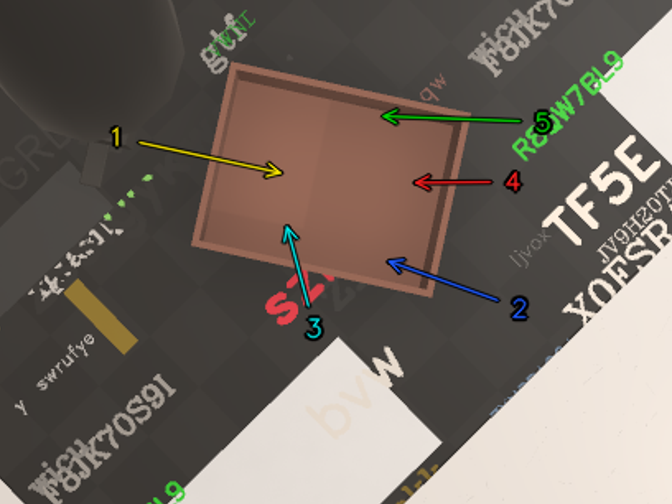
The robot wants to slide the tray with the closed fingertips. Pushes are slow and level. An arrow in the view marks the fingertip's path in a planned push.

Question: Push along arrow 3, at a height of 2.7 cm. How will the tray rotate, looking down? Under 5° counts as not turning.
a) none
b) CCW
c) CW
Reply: c
